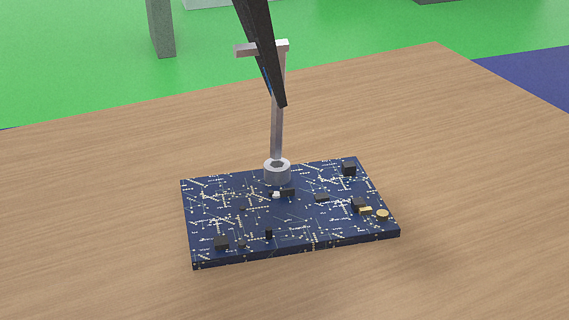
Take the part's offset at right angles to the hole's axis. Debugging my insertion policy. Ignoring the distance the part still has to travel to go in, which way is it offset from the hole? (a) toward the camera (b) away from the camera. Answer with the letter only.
b
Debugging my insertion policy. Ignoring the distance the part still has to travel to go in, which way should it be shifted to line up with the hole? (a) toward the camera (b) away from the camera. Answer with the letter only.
a
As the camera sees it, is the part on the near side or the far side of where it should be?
the far side
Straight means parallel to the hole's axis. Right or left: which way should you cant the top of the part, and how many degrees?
Left, 3 degrees
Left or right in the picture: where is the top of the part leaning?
Right
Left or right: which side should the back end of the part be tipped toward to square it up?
Left
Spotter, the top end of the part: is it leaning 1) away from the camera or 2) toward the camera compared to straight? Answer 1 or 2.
2
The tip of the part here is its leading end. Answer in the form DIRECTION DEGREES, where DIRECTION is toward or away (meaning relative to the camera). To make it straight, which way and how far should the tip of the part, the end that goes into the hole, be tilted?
toward 3
